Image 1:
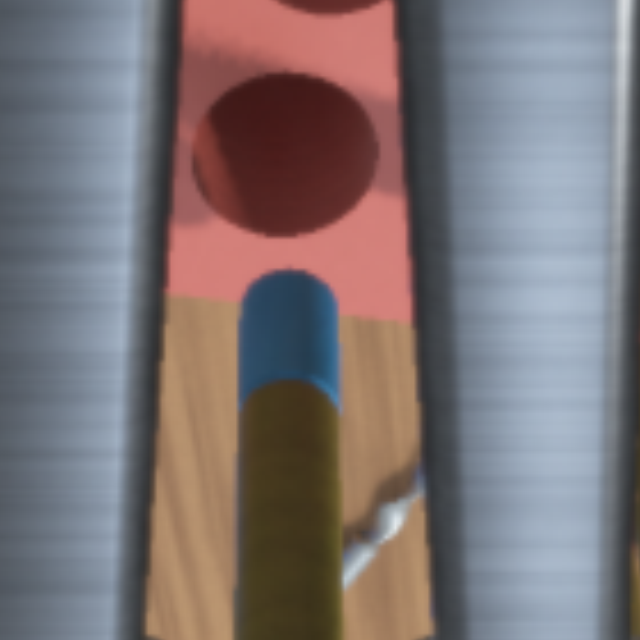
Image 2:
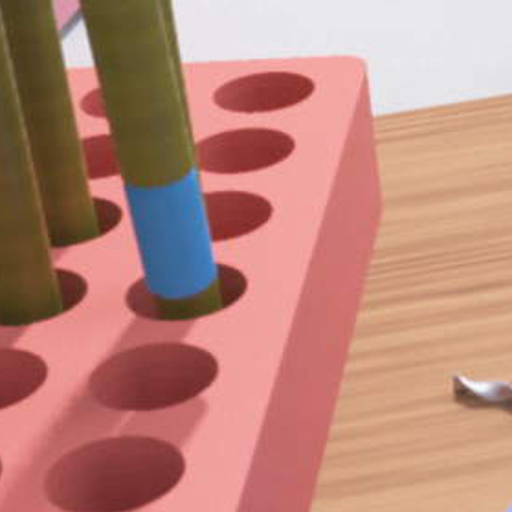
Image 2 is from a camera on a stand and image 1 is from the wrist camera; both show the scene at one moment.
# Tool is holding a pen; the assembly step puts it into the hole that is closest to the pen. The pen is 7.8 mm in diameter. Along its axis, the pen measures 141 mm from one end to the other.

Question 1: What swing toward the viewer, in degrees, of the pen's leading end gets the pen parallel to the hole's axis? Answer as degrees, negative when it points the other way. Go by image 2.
2

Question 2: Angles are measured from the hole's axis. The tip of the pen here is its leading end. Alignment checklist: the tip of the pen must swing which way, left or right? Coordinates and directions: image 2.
left

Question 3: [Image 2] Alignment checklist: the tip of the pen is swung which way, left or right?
right
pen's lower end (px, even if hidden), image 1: [288, 303]
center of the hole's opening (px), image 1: [284, 157]
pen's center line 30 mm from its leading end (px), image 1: [288, 567]
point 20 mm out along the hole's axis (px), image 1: [297, 327]
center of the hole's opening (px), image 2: [153, 376]
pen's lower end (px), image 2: [183, 284]
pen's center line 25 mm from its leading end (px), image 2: [135, 75]
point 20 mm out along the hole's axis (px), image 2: [122, 215]
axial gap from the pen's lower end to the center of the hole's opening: 11 mm
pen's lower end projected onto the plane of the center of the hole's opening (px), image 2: [198, 371]
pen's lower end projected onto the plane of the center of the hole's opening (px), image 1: [282, 212]

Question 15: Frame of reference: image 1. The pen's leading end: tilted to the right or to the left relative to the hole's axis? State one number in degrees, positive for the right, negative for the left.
3

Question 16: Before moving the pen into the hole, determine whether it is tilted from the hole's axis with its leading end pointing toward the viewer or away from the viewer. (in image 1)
away

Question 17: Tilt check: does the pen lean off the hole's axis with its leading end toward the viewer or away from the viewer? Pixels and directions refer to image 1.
away
